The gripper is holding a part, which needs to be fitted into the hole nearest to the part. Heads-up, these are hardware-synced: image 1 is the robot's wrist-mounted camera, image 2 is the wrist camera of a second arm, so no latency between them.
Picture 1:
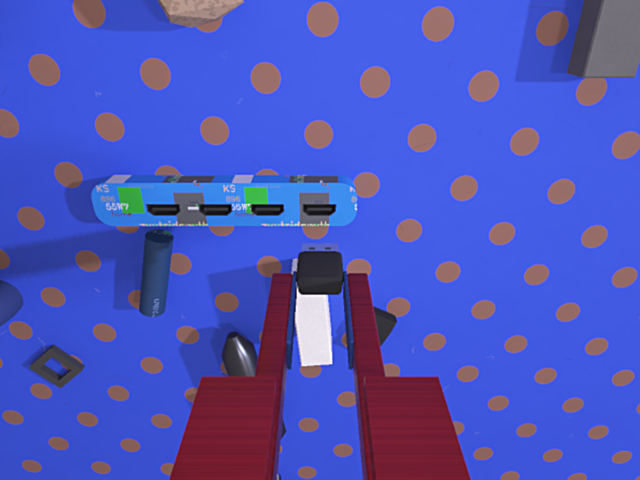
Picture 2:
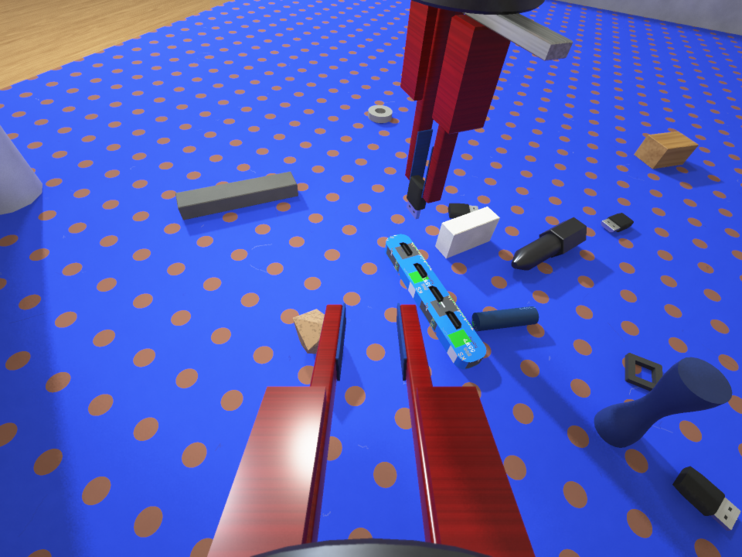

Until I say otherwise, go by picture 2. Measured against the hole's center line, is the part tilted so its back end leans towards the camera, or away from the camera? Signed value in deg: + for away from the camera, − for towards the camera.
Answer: -0.1
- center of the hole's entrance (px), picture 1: (319, 209)
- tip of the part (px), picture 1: (320, 248)
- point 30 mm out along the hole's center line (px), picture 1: (319, 239)
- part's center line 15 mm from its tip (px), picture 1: (320, 268)
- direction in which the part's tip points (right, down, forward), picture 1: [0.00, -0.46, 0.89]
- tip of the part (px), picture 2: (413, 212)
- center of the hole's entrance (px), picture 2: (406, 248)
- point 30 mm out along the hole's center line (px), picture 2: (412, 220)
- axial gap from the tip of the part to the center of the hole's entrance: 38 mm
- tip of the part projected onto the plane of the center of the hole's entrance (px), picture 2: (406, 248)
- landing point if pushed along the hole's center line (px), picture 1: (320, 209)
